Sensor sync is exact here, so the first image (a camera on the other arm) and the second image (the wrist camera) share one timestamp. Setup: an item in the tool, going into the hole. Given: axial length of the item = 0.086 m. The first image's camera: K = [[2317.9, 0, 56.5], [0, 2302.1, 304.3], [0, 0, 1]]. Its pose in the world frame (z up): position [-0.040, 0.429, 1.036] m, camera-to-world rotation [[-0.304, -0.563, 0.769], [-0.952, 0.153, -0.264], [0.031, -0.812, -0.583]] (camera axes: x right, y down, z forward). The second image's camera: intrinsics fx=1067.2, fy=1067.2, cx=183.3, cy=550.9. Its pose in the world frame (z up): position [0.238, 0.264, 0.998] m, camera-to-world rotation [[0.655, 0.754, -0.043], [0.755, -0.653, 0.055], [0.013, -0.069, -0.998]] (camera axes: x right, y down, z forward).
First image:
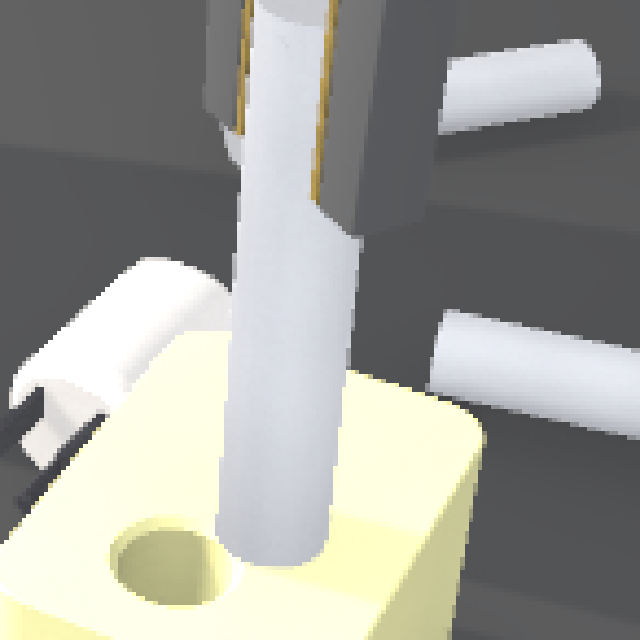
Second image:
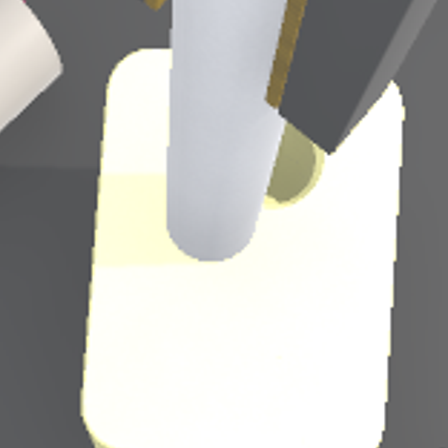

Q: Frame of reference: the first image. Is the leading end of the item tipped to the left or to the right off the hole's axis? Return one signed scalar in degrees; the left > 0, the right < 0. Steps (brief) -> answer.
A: Leading end at (271, 531)
50 mm back along its center line: (298, 242)
If it were straight, that would be at (303, 247)
The difference has a component of 5.3 px to the left
At about 7.62 px/mm, that's 5.3 / 7.62 = 0.7 mm
Its top leans asin(0.7 / 50) = 1° that way, so its leading end points to the right
=> -1
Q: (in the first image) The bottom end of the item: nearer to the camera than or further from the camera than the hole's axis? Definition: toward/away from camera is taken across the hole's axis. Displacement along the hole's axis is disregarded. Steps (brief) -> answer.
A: The first image: leading end at (271, 531), hole at (176, 560)
The second image: leading end at (211, 216), hole at (269, 155)
Let g be the gap along the axis, d the offset away from the first image's camera, and s the offset to the right in the first image
s ≈ 13.1 mm
In the first image it looks 5.3 mm out along the axis: 0.75 g + 0.67 d - 0.02 s = 5.3
In the second image it looks -11.9 mm out along the axis: 0.42 g - 0.8 d - 0.43 s = -11.9
Solving: g = 0.3 mm, d = 8.0 mm
=> further
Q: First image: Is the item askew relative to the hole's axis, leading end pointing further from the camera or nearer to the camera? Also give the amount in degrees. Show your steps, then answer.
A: Leading end at (271, 531)
50 mm back along its center line: (298, 242)
If it were straight, that would be at (303, 247)
The difference has a component of 3.8 px further from the camera
At about 4.19 px/mm, that's 3.8 / 4.19 = 0.9 mm
Its top leans asin(0.9 / 50) = 1° that way, so its leading end points nearer to the camera
=> 1 degree nearer
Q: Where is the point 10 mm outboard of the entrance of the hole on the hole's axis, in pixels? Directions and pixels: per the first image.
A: (180, 507)
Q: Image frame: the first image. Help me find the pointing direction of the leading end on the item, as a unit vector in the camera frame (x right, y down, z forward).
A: [-0.02, 0.82, 0.57]
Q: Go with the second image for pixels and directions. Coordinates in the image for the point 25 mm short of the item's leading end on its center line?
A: (220, 156)
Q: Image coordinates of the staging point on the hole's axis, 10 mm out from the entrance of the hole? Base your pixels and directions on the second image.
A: (275, 129)
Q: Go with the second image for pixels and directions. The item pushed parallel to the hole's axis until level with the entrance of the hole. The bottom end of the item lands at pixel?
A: (211, 217)
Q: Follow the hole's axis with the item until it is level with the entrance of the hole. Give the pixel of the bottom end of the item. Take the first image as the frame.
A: (271, 533)
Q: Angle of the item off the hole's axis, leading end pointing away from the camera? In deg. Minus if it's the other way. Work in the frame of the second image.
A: +1
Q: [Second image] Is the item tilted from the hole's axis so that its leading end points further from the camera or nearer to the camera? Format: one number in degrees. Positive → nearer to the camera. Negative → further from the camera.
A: -1
